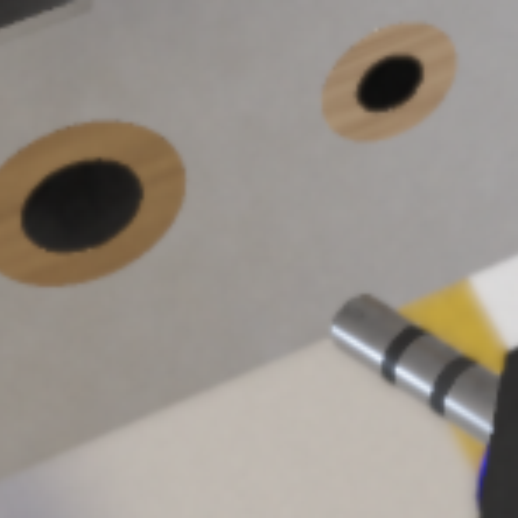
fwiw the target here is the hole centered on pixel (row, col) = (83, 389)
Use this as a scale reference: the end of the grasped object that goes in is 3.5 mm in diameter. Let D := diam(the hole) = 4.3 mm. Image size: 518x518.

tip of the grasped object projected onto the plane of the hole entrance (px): (250, 158)
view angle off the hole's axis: 49°
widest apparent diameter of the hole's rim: 75 px
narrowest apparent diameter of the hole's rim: 51 px
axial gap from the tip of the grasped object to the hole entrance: 13.0 mm
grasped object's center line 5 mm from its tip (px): (415, 361)
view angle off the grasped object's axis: 55°
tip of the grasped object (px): (348, 318)
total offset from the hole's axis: 9.0 mm
